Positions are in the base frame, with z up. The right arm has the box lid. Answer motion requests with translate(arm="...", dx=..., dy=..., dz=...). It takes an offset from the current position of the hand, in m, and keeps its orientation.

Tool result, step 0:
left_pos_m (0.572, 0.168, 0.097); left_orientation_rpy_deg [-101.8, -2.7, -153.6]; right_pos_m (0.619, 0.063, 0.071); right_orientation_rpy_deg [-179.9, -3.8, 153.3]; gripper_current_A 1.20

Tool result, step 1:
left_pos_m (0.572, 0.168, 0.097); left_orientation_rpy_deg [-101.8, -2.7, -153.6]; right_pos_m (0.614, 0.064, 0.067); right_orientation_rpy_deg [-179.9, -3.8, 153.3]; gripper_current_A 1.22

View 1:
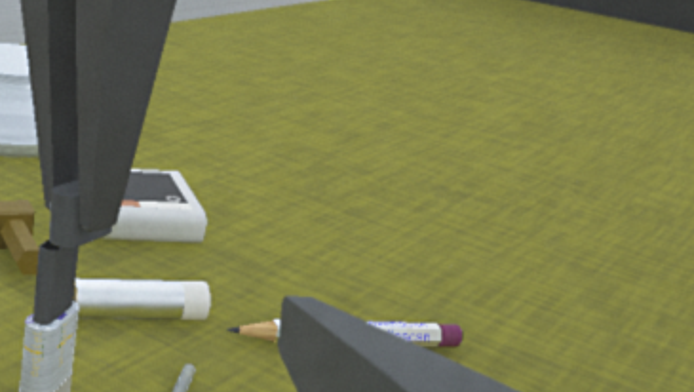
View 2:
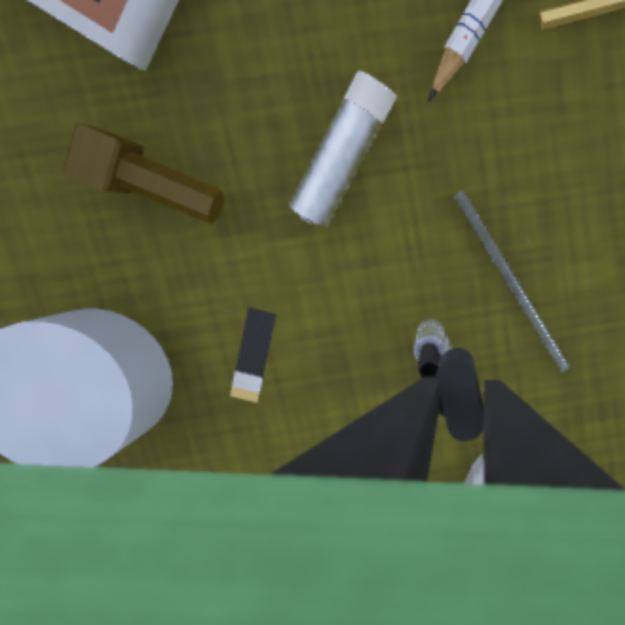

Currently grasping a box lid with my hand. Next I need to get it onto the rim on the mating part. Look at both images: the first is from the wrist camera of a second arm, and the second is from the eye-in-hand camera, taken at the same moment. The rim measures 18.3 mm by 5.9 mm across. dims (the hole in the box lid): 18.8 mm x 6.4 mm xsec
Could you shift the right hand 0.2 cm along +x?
translate(arm="right", dx=0.002, dy=0.000, dz=0.000)
